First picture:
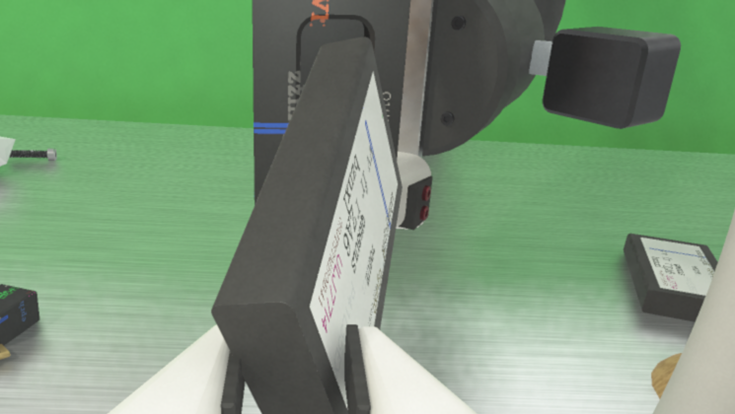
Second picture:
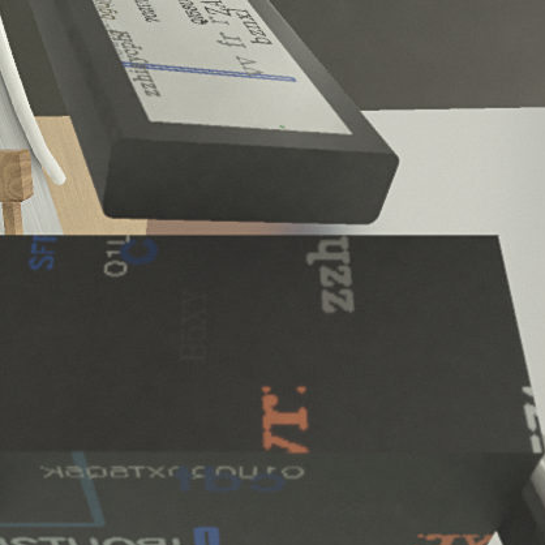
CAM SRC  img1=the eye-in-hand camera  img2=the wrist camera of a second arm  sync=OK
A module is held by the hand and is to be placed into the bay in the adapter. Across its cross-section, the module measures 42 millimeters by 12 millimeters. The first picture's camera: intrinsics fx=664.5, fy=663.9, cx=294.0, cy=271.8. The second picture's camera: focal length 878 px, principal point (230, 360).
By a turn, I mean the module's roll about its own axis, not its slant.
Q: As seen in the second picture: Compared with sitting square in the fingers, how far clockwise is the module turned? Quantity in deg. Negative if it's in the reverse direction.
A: 17

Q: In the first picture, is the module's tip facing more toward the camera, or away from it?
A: away

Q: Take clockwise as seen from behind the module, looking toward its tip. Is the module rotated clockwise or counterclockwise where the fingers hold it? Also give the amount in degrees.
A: 17 deg counterclockwise

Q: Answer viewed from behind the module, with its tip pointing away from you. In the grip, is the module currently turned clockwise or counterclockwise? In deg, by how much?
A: 17 deg counterclockwise
